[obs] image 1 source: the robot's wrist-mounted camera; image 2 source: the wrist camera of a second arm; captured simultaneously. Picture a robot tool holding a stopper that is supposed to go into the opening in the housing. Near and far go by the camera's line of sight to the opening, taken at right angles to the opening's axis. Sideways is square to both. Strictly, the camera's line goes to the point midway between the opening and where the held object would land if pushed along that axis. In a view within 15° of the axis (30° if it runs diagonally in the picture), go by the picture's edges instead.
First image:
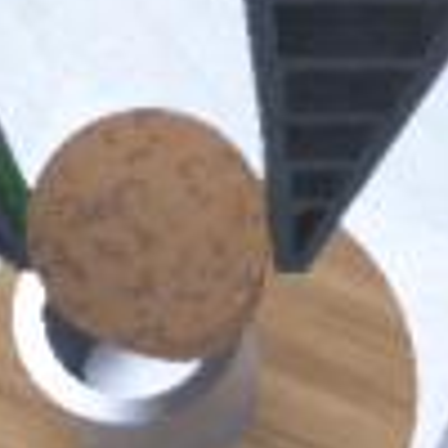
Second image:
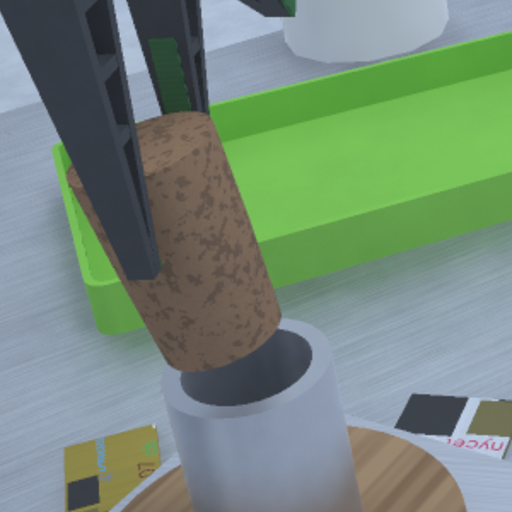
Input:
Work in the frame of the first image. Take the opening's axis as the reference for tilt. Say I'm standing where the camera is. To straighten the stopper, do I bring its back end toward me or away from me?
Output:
Away

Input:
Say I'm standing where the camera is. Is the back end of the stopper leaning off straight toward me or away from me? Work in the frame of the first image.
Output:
Toward

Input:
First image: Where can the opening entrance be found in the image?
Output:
(130,310)

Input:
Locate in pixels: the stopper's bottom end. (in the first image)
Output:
(178,279)

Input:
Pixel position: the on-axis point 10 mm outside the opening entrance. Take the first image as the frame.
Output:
(121,290)

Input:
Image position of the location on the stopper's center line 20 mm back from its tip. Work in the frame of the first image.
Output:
(165,258)

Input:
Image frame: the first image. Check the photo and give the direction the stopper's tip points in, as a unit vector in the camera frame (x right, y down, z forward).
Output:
[-0.01, 0.06, 1.00]

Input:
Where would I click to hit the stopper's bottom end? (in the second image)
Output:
(223,334)

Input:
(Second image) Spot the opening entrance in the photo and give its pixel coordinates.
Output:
(246,365)

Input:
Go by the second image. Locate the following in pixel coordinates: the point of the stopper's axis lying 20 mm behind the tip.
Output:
(185,250)

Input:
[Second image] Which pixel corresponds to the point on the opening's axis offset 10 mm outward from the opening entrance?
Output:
(237,325)

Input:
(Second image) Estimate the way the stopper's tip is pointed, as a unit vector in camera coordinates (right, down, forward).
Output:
[0.25, 0.87, 0.43]

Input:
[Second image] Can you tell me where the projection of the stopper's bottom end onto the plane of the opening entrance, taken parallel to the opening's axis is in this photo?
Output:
(236,391)

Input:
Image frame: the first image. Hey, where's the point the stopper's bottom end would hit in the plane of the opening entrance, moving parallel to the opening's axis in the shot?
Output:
(187,307)

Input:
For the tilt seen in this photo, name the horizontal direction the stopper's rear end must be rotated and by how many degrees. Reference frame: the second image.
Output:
Right, 9.2°

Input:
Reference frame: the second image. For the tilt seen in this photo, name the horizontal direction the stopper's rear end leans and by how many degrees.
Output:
Left, 9.2°
